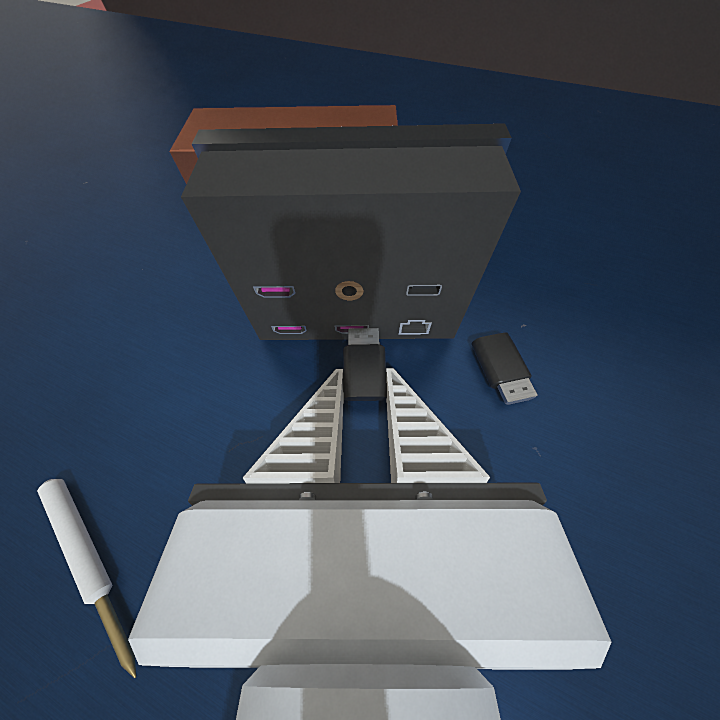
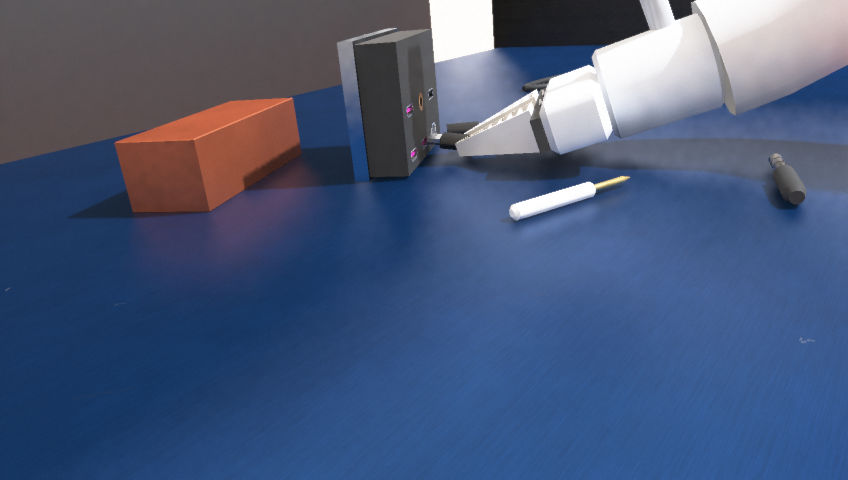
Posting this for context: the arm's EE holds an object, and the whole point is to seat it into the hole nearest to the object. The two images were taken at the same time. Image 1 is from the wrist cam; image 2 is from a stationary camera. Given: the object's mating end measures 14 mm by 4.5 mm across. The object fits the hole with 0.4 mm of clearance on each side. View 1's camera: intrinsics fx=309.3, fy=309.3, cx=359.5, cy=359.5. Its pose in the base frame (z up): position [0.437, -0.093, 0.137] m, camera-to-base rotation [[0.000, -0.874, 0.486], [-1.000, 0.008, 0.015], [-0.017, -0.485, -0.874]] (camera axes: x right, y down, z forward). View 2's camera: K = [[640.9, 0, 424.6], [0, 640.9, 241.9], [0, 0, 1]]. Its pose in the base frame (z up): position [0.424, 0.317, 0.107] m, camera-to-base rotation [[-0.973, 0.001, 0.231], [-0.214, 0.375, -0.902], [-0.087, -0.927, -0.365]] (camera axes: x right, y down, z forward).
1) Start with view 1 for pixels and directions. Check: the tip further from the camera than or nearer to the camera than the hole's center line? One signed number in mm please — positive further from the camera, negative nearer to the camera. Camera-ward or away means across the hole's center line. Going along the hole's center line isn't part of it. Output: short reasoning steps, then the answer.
View 1: tip at (363, 330), hole at (351, 329)
View 2: tip at (428, 138), hole at (424, 142)
Let g be the gap along the axis, d the offset away from view 1's camera, and s the offset to the right in view 1
s ≈ 5.6 mm
In view 1 it looks 0.3 mm out along the axis: 0.82 g + 0.57 d - 0.01 s = 0.3
In view 2 it looks -2.6 mm across the axis (down is positive): 0.98 d - 0.2 s = -2.6
Solving: g = 1.5 mm, d = -1.5 mm
So: -1.5
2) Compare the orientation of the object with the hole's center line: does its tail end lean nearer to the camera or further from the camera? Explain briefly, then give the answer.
Tip at (363, 330)
30 mm back along its center line: (365, 391)
If it were straight, that would be at (364, 388)
The difference has a component of 3.8 px further from the camera
At about 0.93 px/mm, that's 3.8 / 0.93 = 4.1 mm
Its tail end leans asin(4.1 / 30) = 8° that way, so its tip points nearer to the camera
So: further
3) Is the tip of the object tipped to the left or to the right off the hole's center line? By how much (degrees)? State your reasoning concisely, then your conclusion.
Tip at (363, 330)
30 mm back along its center line: (365, 391)
If it were straight, that would be at (364, 388)
The difference has a component of 1.2 px to the right
At about 2.31 px/mm, that's 1.2 / 2.31 = 0.5 mm
Its tail end leans asin(0.5 / 30) = 1° that way, so its tip points to the left
So: 1 degree left
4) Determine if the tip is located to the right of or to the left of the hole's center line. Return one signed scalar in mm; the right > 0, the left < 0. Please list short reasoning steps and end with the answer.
Tip at (363, 330), hole at (351, 329)
Gap along the axis ≈ 1.6 mm
Pushed straight in, it lands at (363, 327)
Its miss has a component of 11.6 px to the right
Scale that way ≈ 2.09 px/mm
Offset = 11.6 / 2.09 = 5.6 mm
So: 5.6
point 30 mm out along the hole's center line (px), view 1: (351, 386)
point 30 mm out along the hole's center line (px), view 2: (469, 141)
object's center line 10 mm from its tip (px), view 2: (443, 140)
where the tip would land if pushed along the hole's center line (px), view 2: (426, 138)
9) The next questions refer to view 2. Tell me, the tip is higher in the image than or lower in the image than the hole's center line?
higher
